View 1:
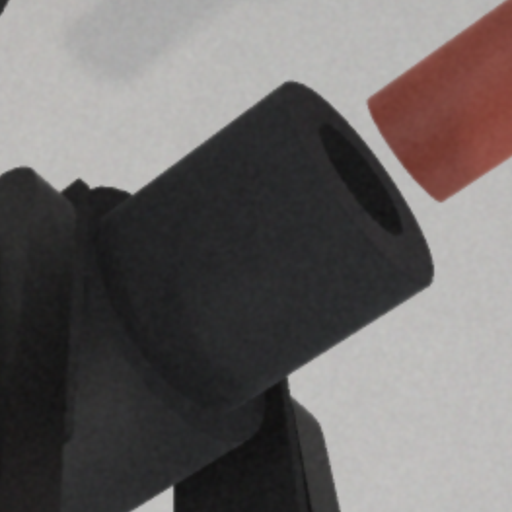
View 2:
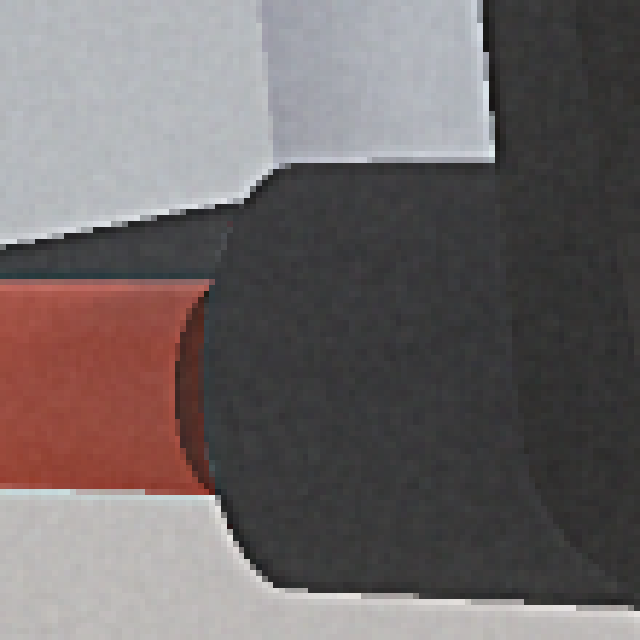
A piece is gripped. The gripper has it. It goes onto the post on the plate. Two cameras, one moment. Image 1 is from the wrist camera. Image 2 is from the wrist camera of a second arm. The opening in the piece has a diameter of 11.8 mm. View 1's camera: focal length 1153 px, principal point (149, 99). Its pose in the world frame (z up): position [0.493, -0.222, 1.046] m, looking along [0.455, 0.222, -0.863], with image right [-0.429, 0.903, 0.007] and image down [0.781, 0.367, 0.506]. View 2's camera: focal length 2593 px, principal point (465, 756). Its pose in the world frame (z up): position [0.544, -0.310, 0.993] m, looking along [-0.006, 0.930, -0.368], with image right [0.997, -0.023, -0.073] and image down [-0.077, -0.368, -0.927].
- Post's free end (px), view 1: (405, 149)
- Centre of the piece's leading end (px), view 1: (361, 178)
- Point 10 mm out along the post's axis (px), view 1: (314, 212)
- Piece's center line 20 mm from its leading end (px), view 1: (187, 297)
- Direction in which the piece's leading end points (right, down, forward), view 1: [0.75, -0.58, -0.33]
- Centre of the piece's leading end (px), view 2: (296, 379)
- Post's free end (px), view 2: (224, 389)
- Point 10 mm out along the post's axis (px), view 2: (402, 393)
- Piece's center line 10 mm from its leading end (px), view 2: (479, 383)
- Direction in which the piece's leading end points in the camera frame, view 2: [-0.93, -0.07, 0.37]
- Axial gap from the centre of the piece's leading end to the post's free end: 4.5 mm
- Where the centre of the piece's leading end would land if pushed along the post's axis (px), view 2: (217, 377)
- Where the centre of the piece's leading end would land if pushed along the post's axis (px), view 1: (403, 149)
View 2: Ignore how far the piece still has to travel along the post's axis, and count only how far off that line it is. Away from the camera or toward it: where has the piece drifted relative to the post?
Toward it
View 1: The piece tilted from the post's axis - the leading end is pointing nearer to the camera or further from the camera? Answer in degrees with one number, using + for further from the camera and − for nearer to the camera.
0
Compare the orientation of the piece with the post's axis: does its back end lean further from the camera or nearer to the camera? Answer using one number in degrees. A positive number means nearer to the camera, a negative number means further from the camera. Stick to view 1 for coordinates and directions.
0
